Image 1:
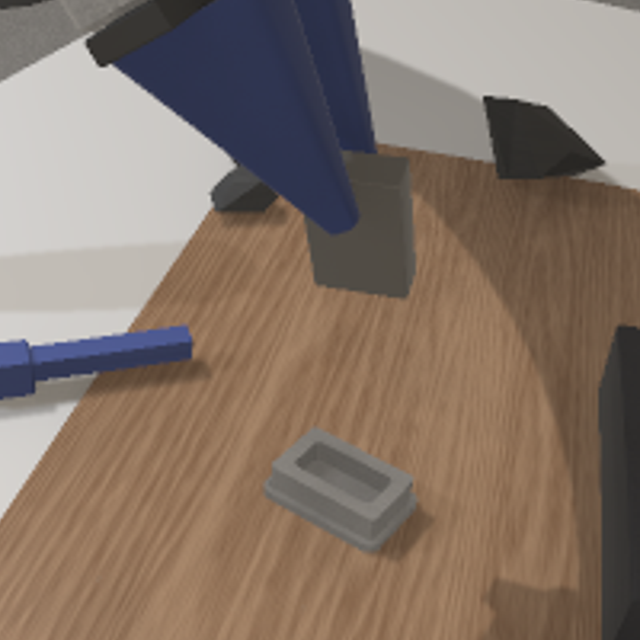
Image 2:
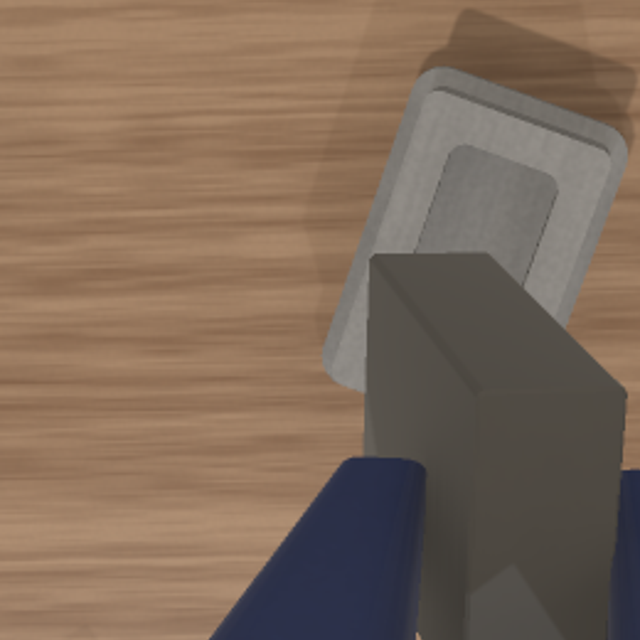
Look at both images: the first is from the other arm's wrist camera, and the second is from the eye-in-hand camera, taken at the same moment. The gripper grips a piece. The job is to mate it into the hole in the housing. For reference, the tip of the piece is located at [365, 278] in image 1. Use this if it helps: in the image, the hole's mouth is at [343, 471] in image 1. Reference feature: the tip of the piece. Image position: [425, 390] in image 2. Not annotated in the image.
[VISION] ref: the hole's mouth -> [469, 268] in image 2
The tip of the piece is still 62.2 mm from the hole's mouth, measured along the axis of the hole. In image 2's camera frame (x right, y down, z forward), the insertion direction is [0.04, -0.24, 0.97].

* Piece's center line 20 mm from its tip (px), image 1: [358, 216]
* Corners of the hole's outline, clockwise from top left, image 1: [292, 463], [318, 440], [394, 479], [369, 505]
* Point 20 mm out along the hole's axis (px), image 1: [350, 416]
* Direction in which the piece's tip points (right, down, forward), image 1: [0.17, 0.65, 0.74]
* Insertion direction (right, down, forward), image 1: [-0.02, 0.82, 0.58]
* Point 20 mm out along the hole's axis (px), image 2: [459, 299]
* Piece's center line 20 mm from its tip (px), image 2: [486, 477]
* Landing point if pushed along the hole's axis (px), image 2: [464, 269]
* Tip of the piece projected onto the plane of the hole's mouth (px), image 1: [343, 470]
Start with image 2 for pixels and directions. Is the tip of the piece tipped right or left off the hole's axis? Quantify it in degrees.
16° left
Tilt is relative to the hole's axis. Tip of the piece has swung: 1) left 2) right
1
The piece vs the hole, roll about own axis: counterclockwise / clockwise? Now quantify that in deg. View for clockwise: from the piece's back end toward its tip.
17° counterclockwise
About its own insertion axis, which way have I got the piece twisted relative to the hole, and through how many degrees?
Counterclockwise, through 17 degrees.
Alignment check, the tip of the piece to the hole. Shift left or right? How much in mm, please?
0.5 mm right
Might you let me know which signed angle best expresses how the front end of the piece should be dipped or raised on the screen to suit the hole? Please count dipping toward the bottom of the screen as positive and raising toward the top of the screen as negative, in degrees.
+6°
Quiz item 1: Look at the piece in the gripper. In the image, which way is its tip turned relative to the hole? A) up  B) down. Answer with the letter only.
A
